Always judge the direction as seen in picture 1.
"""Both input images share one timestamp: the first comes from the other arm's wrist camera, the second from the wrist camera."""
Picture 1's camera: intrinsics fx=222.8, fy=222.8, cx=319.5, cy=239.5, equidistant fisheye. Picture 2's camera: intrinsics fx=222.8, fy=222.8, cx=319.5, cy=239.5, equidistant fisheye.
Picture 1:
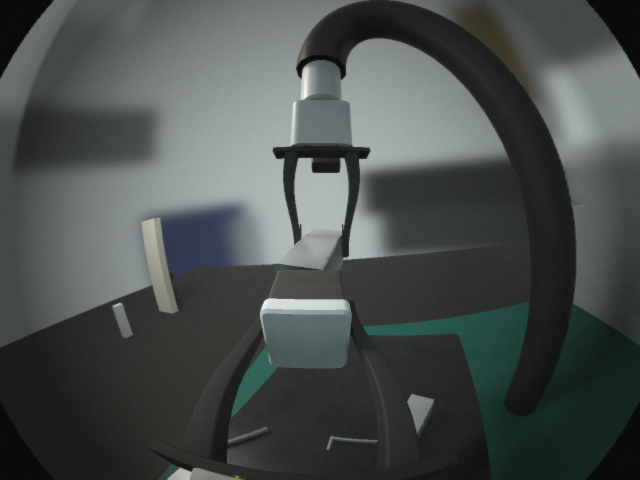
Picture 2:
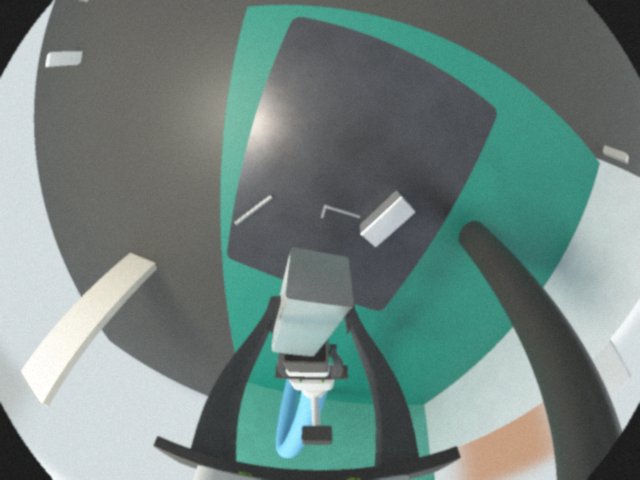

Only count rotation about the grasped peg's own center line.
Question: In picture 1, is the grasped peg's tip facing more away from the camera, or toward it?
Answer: Toward
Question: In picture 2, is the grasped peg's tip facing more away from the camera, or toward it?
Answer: Away
